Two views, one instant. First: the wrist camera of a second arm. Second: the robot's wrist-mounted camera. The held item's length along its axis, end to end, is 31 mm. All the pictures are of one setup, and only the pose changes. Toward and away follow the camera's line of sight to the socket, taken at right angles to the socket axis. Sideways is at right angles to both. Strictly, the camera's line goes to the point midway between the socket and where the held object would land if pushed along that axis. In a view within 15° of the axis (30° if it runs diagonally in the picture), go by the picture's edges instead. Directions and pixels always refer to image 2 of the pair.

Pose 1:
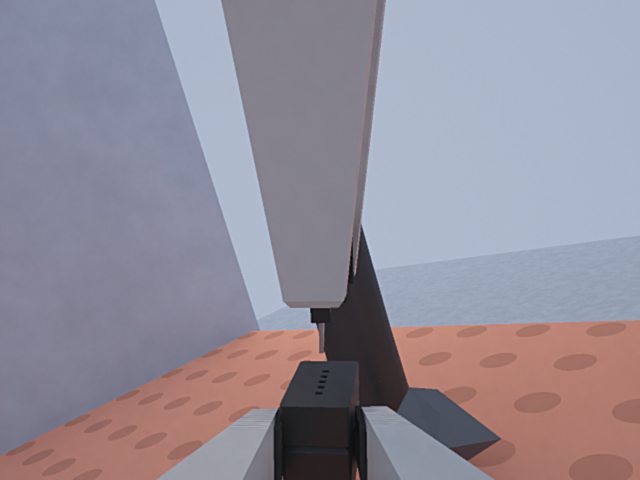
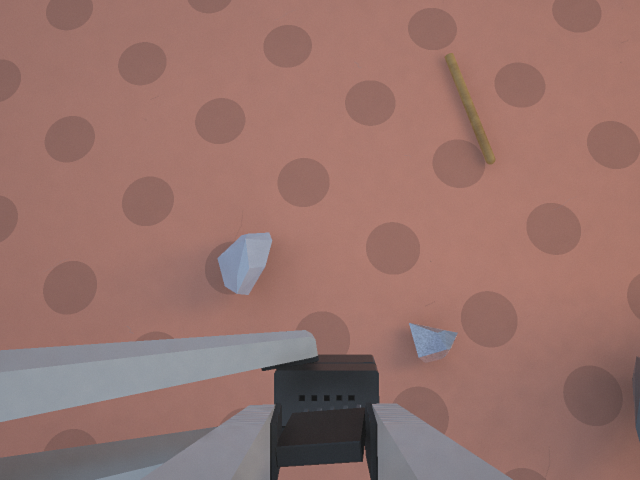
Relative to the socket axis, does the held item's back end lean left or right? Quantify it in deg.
5.4° left

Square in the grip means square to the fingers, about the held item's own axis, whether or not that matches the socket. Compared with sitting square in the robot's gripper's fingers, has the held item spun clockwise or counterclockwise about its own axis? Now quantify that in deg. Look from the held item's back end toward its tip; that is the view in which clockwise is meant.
6.1° counterclockwise

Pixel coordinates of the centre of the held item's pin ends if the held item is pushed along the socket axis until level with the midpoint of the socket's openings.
(333, 398)

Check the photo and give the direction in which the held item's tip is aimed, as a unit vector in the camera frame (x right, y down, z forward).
[0.12, -0.02, 0.99]

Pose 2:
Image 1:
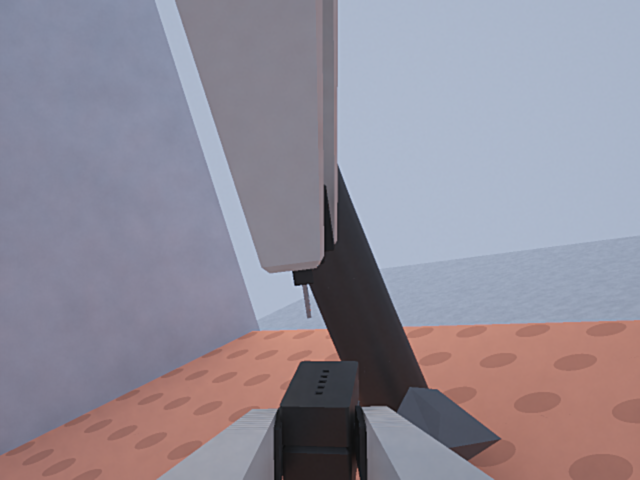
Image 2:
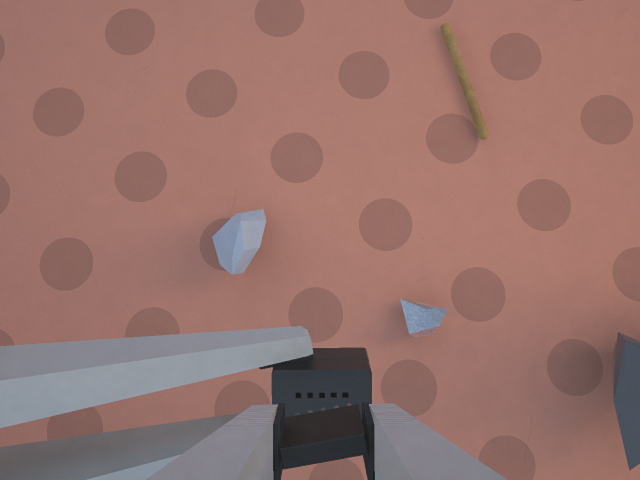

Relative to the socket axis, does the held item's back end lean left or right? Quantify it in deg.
0.4° right

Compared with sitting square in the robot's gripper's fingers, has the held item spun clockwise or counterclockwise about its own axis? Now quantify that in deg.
9.7° counterclockwise

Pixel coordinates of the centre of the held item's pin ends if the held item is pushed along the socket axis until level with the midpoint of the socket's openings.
(323, 386)

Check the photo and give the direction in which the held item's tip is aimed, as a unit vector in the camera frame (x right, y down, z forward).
[0.00, 0.01, 1.00]

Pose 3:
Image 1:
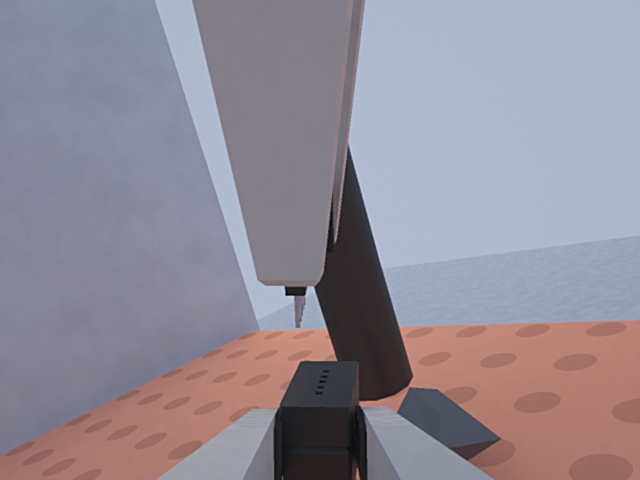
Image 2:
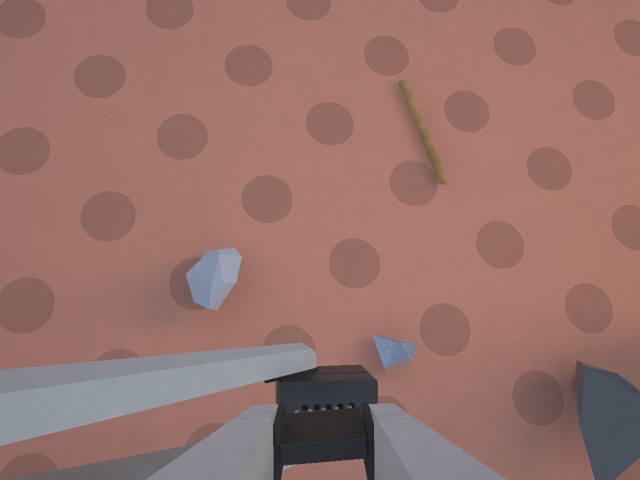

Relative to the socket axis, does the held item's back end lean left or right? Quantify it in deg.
6.7° left

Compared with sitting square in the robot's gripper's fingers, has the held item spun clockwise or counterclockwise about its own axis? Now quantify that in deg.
4.2° counterclockwise

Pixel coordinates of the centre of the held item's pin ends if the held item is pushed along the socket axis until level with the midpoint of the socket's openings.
(316, 394)

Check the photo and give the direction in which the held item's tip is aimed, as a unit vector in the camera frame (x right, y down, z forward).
[0.00, 0.01, 1.00]

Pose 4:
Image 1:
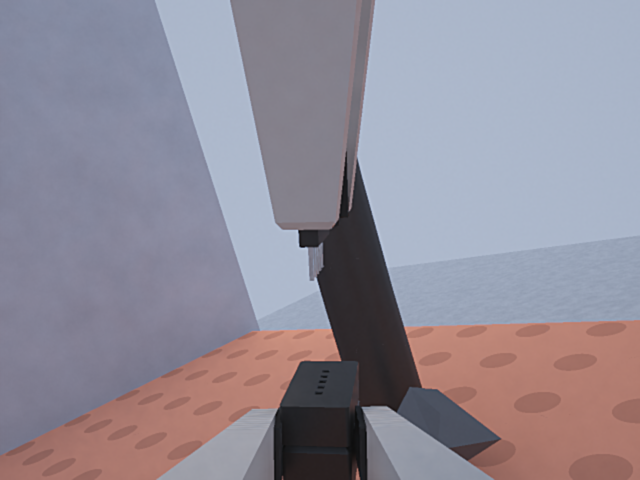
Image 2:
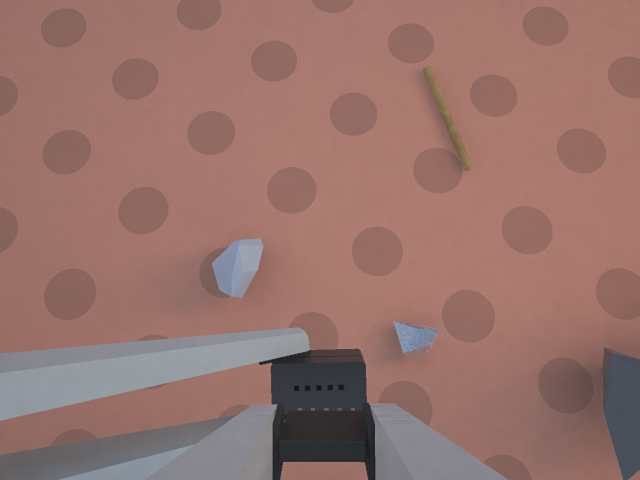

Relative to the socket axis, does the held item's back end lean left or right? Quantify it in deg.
2.1° left

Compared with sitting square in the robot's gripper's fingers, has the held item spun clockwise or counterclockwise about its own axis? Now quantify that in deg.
0.0°

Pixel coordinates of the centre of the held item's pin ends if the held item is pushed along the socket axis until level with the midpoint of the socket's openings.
(325, 385)

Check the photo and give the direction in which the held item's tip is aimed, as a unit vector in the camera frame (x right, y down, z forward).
[0.04, 0.01, 1.00]

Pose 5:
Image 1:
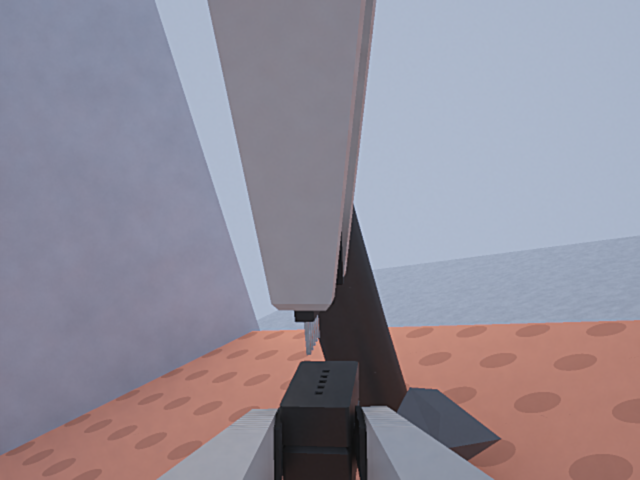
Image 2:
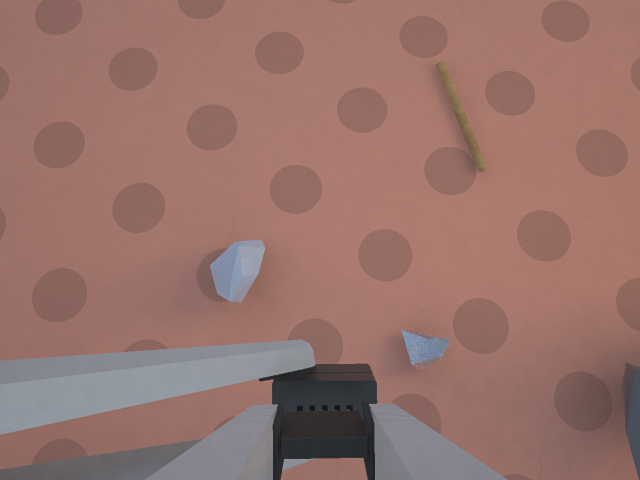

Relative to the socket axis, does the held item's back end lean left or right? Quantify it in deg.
1.3° right

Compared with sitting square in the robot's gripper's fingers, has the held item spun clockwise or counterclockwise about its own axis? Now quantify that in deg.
0.0°

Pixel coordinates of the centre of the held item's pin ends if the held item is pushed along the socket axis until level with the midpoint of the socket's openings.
(321, 402)

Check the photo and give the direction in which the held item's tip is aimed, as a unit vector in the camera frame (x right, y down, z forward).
[-0.02, 0.06, 1.00]

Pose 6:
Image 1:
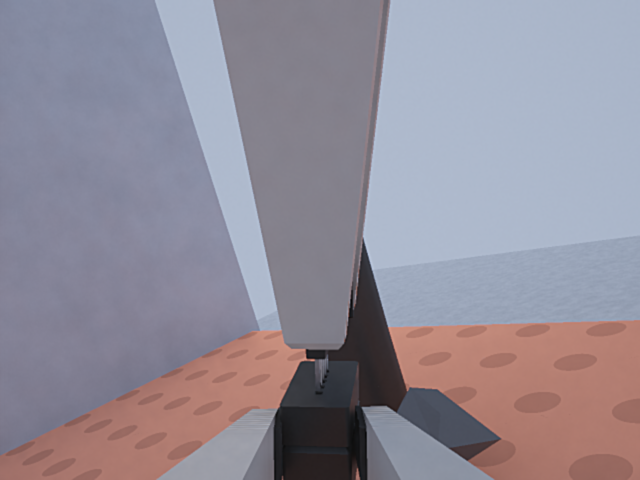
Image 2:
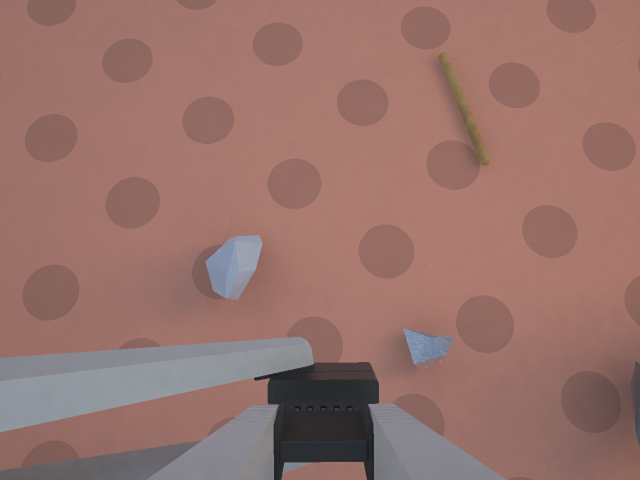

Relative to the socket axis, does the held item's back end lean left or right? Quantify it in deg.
0.0°

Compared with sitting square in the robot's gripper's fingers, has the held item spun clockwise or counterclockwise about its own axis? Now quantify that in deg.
0.0°

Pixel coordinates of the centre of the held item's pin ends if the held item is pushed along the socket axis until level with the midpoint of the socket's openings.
(323, 409)

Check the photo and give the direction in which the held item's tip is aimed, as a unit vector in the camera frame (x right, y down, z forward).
[0.00, 0.01, 1.00]
